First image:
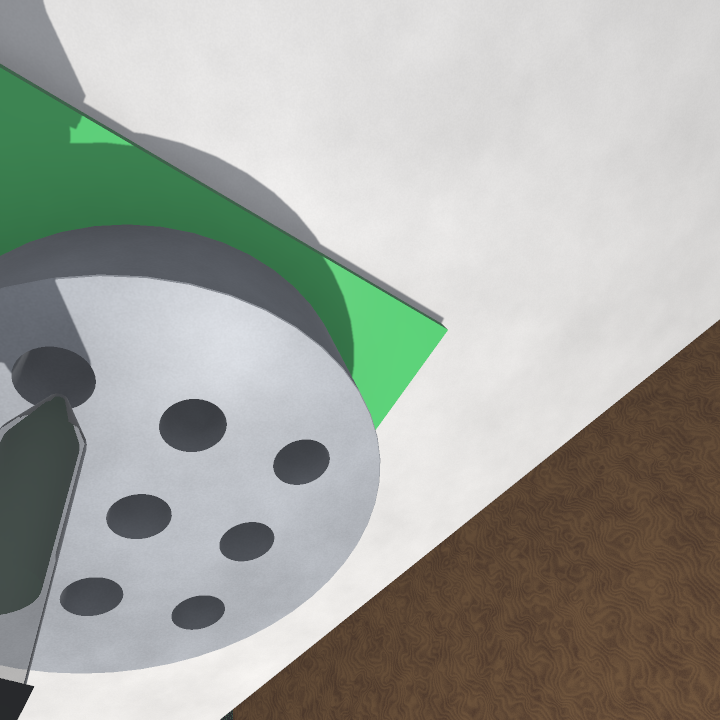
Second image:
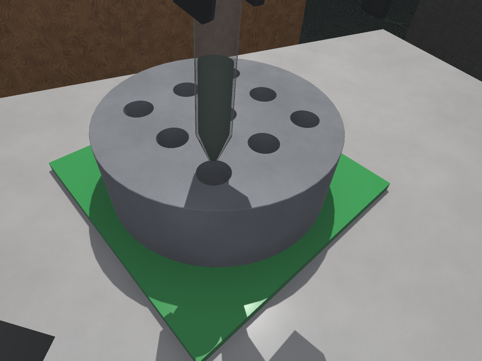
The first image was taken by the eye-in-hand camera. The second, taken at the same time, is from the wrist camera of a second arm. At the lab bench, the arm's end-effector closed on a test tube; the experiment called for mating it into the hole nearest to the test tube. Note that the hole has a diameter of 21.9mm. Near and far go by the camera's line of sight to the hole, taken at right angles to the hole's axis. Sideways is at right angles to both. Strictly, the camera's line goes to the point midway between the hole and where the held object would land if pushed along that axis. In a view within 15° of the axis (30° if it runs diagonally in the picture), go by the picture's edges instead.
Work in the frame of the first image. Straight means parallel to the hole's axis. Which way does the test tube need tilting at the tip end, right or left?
Right

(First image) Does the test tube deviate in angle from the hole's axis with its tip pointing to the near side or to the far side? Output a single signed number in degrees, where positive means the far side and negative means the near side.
-5

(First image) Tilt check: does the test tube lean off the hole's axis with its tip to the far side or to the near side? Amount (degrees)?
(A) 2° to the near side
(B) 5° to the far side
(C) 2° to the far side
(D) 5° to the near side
D

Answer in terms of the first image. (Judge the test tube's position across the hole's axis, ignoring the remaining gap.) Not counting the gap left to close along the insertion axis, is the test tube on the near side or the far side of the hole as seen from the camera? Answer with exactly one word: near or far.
far
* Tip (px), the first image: (58, 400)
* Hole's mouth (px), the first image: (54, 379)
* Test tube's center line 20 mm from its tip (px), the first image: (40, 448)
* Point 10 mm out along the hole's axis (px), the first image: (45, 397)
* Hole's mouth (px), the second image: (213, 172)
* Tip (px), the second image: (213, 160)
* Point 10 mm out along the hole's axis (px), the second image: (213, 160)
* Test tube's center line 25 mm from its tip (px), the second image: (214, 123)
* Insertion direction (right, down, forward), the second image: [-0.05, 0.69, 0.72]
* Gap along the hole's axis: 6.6 mm
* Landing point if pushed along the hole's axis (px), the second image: (213, 167)
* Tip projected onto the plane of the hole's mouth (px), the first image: (63, 389)

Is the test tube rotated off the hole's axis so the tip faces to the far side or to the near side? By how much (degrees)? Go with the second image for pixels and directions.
6° to the near side

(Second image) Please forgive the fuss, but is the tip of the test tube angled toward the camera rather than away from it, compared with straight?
Yes
